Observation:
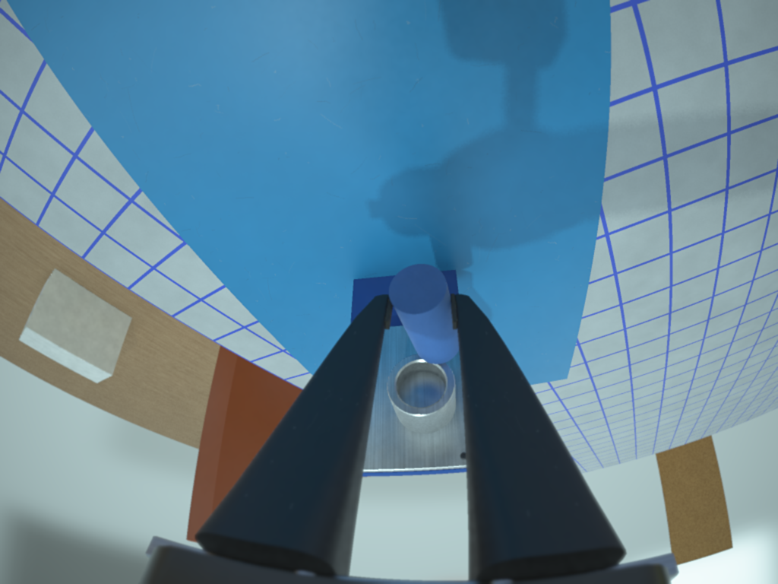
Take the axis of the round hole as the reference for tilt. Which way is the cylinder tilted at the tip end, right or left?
Right
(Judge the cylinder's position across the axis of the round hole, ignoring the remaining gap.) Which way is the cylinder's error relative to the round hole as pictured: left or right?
Right
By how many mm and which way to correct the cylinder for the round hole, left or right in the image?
11.6 mm left
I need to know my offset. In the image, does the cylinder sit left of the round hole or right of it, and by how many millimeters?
Right of it, 11.6 mm
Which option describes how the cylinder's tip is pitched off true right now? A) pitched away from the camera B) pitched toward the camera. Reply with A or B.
A
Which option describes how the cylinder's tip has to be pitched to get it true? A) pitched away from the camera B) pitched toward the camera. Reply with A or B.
B
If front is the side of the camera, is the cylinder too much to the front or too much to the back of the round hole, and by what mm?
Too much to the back, 20.4 mm.
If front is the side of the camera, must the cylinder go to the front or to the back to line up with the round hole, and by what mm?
To the front, 20.4 mm.
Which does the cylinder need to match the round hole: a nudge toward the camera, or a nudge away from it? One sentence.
It needs a nudge toward the camera.
